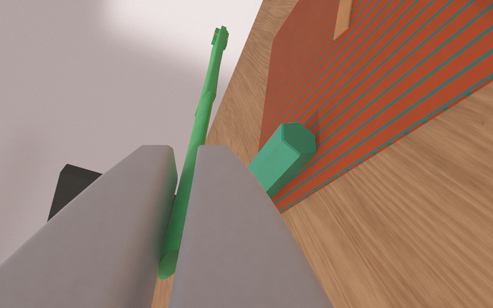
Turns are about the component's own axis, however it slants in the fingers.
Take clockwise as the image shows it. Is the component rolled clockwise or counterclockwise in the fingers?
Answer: Clockwise
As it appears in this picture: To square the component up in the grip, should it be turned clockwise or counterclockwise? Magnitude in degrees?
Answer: Counterclockwise, 25 deg
